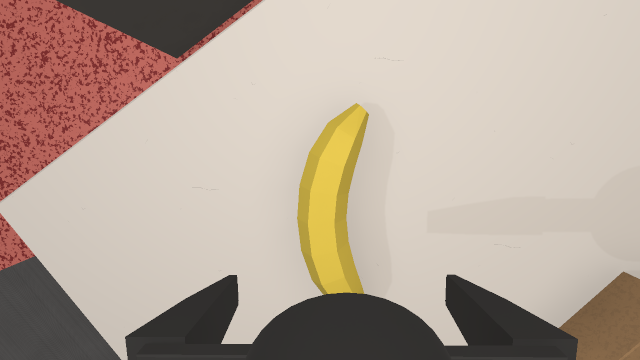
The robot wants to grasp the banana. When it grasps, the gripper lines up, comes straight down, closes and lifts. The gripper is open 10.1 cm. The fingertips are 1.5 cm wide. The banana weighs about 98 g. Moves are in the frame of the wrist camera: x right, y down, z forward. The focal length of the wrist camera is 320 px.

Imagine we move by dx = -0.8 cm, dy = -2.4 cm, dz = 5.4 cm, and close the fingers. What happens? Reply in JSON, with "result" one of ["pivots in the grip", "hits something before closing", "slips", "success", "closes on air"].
{"result": "closes on air"}

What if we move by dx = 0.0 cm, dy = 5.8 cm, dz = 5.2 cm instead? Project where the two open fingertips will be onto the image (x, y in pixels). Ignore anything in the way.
(258, 350) and (413, 351)

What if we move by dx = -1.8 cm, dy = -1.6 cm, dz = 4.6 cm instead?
(228, 240) and (387, 239)

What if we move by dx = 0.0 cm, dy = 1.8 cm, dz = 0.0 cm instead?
(238, 326) and (445, 327)

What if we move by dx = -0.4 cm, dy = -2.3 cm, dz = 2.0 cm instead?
(240, 234) and (423, 233)
